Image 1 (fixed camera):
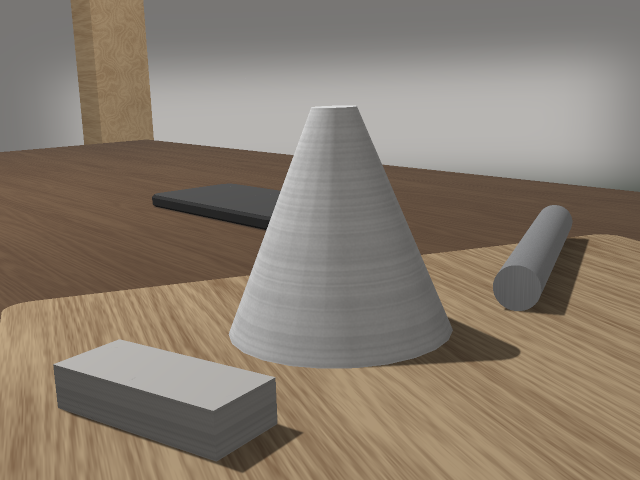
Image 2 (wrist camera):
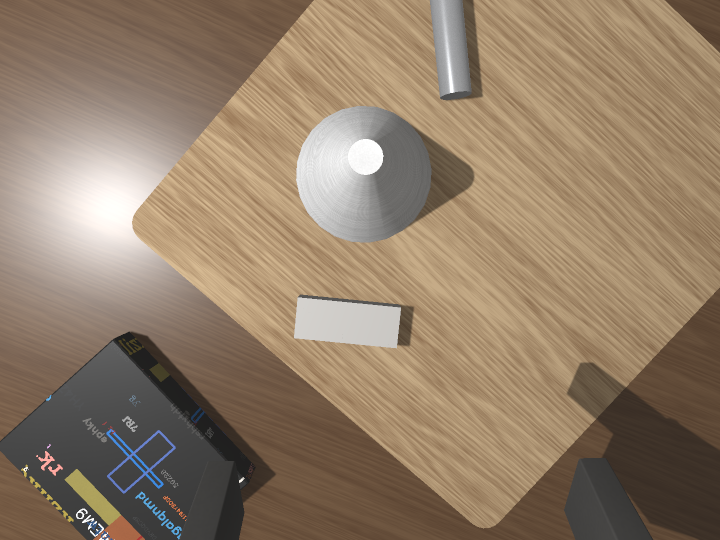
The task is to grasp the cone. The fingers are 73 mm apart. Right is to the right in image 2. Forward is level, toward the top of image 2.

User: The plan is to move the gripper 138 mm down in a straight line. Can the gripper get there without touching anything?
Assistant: Yes.
